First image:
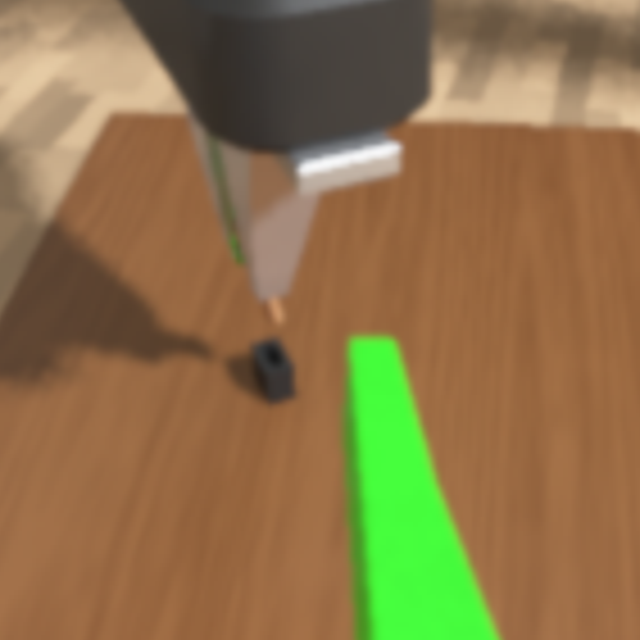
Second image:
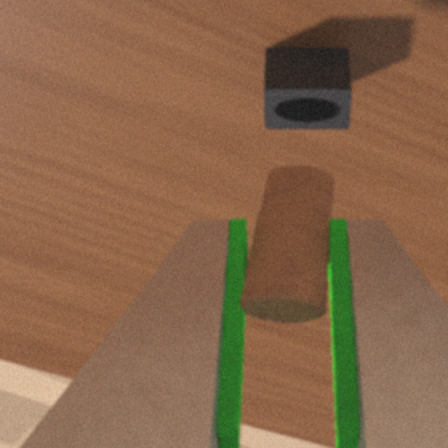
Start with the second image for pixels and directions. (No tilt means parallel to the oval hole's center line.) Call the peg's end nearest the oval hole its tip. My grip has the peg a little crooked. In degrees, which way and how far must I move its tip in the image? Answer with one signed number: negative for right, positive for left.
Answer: 4°
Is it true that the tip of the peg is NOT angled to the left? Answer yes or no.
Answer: yes
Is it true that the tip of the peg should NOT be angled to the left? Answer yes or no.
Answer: no
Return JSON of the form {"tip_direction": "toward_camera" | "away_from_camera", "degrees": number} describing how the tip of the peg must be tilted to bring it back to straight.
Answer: {"tip_direction": "toward_camera", "degrees": 13}
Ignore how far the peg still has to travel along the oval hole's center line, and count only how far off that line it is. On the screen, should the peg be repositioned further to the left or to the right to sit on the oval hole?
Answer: It should be repositioned further to the right.
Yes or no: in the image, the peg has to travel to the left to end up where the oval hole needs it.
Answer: No
